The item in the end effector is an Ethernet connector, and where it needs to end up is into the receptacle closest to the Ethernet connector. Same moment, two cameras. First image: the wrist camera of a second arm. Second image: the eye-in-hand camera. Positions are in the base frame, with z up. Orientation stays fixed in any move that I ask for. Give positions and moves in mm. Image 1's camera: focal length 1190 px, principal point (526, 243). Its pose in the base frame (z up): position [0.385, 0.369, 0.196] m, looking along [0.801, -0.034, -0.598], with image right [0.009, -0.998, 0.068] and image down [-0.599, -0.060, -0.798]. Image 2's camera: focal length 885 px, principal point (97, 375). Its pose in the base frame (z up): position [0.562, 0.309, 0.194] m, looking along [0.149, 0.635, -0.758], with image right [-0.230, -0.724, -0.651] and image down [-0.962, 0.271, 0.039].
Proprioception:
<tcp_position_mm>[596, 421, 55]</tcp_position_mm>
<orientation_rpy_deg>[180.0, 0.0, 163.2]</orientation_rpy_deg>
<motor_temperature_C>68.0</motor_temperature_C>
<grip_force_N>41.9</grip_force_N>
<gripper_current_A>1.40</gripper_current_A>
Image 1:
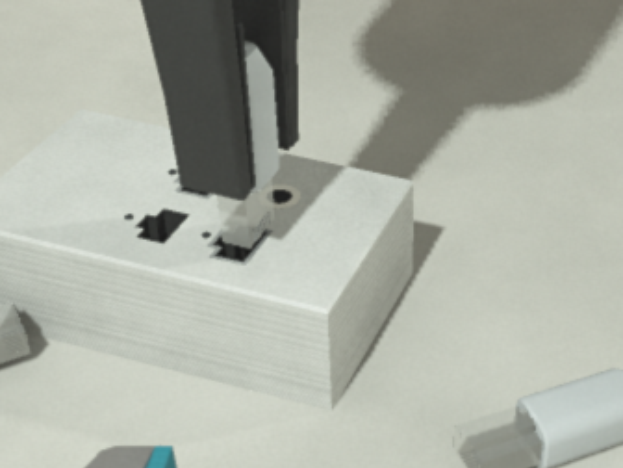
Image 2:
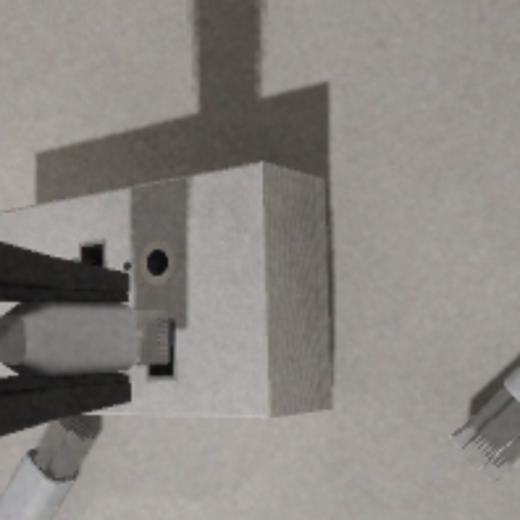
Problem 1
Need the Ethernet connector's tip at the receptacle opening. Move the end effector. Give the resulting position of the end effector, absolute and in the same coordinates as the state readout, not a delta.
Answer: [593, 422, 54]
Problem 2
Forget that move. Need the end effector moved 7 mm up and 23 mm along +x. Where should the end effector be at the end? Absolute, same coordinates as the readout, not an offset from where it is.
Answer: [619, 421, 62]
